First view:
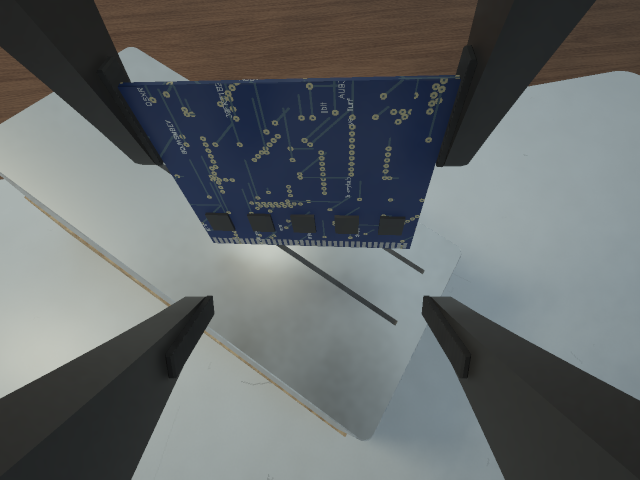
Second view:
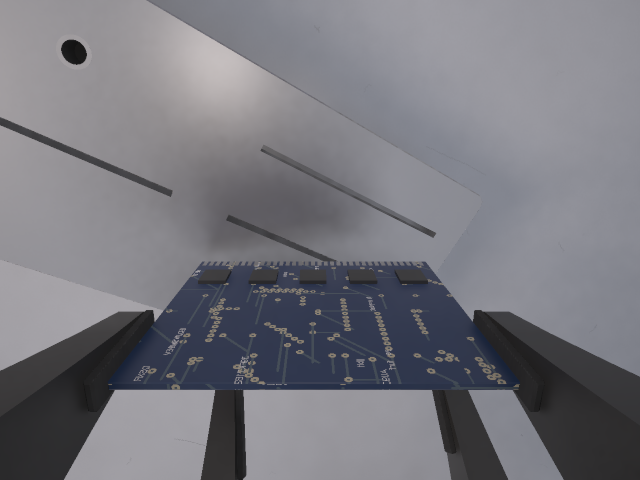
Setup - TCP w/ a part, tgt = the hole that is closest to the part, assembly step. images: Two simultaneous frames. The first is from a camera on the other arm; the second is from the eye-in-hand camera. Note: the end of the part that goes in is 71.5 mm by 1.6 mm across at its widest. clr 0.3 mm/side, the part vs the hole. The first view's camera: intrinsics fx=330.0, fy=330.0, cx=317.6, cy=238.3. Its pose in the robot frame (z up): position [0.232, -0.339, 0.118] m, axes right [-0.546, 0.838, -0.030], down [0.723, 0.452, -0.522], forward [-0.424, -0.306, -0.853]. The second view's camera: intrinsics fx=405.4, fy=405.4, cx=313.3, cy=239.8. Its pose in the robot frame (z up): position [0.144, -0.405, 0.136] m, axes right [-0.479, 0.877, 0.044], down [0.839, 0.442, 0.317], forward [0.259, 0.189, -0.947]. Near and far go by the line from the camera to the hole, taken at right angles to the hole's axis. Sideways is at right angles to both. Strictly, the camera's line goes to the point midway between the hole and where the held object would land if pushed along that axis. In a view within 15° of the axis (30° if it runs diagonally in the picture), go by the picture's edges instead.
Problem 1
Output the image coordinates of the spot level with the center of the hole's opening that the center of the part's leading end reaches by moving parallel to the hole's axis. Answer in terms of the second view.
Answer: (305, 246)
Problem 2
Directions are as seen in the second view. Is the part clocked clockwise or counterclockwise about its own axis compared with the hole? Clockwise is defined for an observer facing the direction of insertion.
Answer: counterclockwise
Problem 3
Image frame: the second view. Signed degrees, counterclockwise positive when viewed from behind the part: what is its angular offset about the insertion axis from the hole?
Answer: +29
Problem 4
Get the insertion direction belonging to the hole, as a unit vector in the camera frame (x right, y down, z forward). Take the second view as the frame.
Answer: [-0.21, -0.40, 0.89]
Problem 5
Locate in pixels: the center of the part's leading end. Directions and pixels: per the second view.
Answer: (313, 263)
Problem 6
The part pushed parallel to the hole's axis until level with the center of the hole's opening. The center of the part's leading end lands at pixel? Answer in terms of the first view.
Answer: (305, 258)
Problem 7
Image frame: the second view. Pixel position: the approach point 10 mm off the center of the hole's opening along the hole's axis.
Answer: (327, 269)
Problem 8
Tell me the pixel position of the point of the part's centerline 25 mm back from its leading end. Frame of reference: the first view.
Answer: (301, 199)
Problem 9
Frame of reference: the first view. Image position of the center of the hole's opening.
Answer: (318, 270)
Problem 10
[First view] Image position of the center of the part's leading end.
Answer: (308, 244)
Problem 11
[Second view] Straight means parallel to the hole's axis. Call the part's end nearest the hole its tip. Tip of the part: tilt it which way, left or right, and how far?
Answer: 8° to the left
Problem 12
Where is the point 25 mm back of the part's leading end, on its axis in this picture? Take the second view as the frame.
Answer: (313, 295)
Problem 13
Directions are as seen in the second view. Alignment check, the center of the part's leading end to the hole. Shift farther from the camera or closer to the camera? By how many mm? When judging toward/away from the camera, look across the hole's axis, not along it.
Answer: 6.5 mm farther
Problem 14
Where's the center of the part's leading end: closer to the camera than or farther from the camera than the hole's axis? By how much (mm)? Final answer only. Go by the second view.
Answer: 6.5 mm closer
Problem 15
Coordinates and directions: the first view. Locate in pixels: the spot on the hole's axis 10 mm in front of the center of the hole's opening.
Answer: (321, 261)
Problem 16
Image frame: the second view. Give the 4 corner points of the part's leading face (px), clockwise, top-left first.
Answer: (206, 261), (420, 261), (420, 265), (207, 265)
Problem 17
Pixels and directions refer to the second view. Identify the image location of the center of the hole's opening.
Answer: (320, 257)
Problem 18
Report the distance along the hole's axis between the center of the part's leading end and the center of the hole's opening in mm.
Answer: 13.4 mm
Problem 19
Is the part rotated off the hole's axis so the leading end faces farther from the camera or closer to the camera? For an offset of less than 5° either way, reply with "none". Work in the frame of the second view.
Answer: farther
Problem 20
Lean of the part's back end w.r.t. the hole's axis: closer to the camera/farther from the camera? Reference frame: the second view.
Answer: closer
